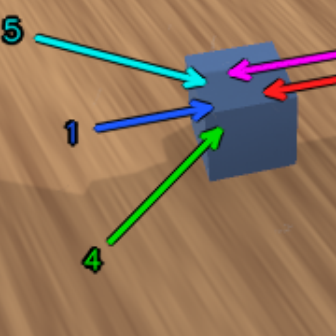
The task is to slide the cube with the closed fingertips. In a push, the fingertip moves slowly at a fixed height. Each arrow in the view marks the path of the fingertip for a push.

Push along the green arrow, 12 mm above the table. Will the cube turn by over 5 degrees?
No
